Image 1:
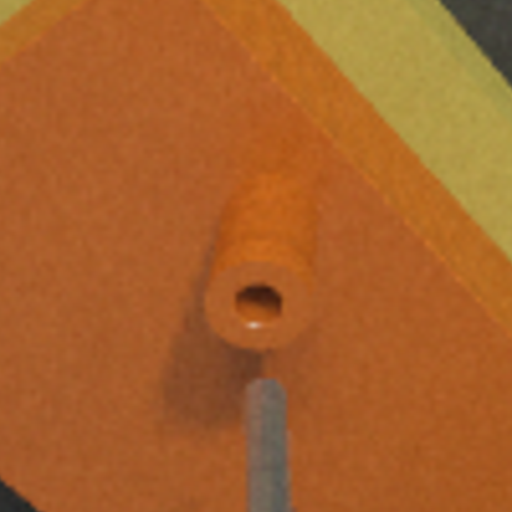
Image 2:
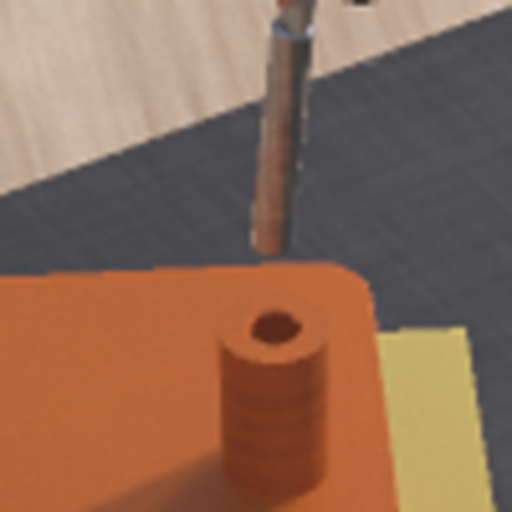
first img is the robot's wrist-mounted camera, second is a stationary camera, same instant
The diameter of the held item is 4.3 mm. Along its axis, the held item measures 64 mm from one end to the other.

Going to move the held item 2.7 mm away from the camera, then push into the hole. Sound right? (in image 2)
Not yet. Tilt the held item's rear end 5 degrees left and 3 degrees away from the camera, pivoting on its leading end. Then make that move, and slide it straight in.

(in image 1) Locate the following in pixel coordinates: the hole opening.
(258, 305)

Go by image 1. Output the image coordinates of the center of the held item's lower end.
(264, 392)

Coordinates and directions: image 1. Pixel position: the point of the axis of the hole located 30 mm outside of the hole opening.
(234, 486)

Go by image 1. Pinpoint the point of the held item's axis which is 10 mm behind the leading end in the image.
(267, 453)

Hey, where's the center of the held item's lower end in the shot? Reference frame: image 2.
(271, 245)

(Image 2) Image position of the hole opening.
(273, 327)

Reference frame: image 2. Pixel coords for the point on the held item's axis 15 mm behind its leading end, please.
(282, 131)

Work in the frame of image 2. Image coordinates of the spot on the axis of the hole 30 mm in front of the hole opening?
(269, 94)

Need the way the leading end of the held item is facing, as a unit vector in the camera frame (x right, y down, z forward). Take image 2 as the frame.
[-0.11, 0.66, 0.75]

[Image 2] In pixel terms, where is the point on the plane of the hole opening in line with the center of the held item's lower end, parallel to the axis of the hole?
(273, 343)

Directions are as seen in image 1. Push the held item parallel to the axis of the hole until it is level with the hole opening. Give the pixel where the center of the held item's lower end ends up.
(272, 322)
